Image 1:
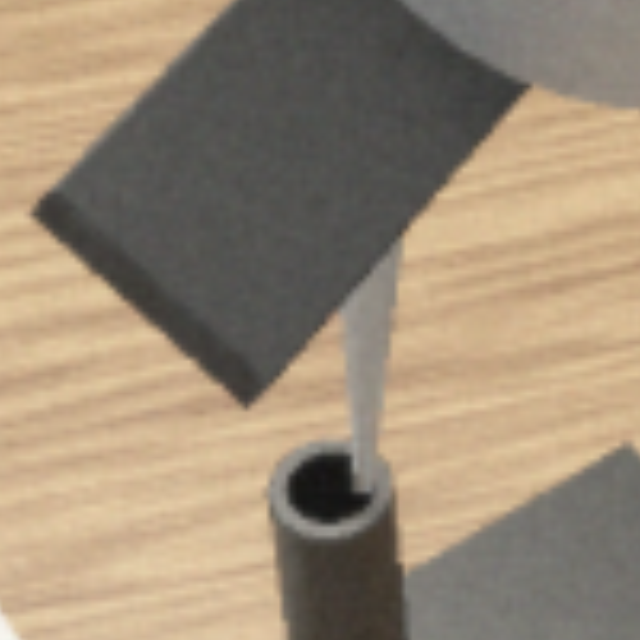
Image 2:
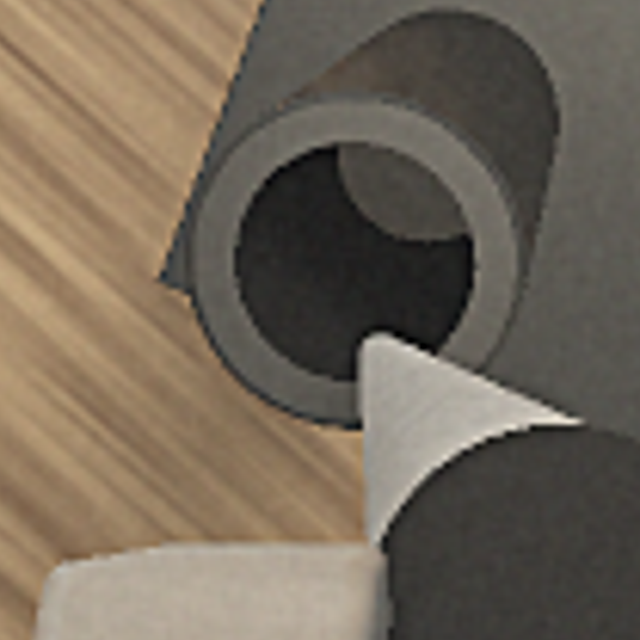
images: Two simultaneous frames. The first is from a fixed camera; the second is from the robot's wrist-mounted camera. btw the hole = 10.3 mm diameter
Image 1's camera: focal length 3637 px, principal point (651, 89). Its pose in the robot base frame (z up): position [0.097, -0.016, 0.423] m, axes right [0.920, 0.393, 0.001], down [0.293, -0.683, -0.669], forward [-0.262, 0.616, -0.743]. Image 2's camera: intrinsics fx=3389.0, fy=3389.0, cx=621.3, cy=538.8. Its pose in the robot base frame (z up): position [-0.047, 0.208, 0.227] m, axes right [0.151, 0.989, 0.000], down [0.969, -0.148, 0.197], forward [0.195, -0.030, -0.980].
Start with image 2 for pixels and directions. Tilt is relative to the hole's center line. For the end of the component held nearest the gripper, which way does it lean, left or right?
right
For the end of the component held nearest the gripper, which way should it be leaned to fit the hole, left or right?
left
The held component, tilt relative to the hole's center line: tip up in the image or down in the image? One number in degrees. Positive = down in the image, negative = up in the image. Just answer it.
1.1
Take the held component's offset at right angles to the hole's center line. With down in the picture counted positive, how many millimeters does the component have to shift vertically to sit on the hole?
-4 mm
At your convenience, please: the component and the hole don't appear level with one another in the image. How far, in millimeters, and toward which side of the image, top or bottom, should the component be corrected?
Toward the top, 4 mm
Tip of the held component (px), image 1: (363, 487)
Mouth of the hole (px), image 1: (330, 487)
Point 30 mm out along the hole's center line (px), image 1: (312, 324)
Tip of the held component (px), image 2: (381, 357)
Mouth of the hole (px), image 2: (354, 262)
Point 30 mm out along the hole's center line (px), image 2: (286, 366)
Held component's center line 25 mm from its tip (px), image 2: (441, 445)
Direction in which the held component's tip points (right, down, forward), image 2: [-0.15, -0.18, 0.97]
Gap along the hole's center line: 1 mm
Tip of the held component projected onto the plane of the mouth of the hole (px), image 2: (383, 353)
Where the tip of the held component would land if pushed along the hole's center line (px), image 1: (364, 494)
